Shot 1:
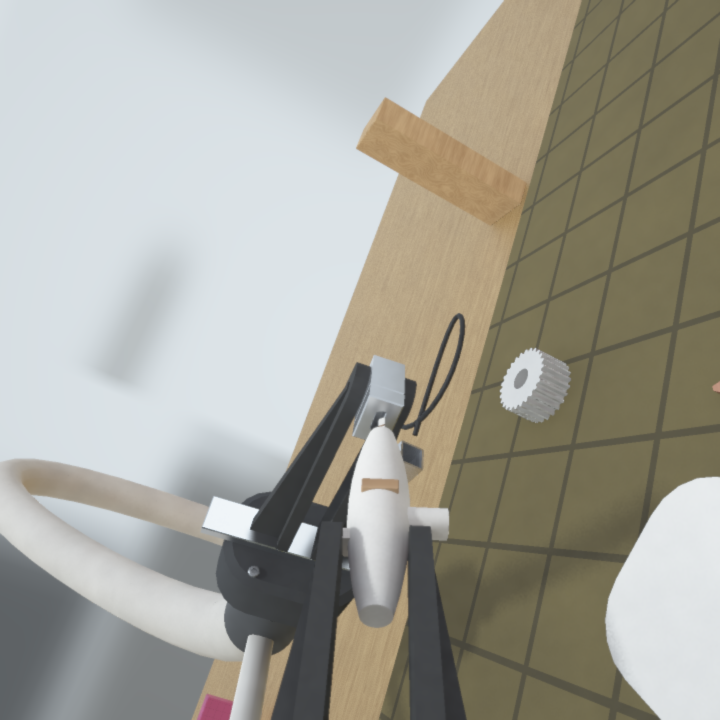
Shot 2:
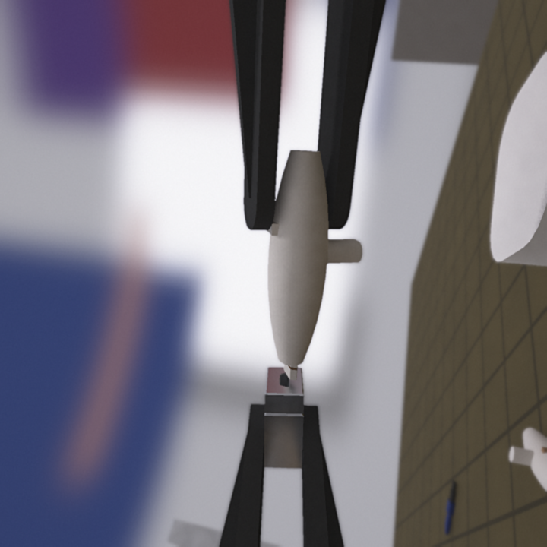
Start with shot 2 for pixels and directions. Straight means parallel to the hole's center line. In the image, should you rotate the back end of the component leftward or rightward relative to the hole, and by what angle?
Leftward, 2°
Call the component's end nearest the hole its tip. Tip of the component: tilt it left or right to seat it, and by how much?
Right by 2°
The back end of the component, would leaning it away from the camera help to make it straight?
Yes
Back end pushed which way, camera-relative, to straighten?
Away from the camera.
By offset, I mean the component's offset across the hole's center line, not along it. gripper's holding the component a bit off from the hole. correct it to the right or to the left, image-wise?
to the left
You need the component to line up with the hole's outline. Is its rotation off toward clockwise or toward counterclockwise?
It's off toward counterclockwise.
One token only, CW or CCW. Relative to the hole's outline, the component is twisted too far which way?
CCW
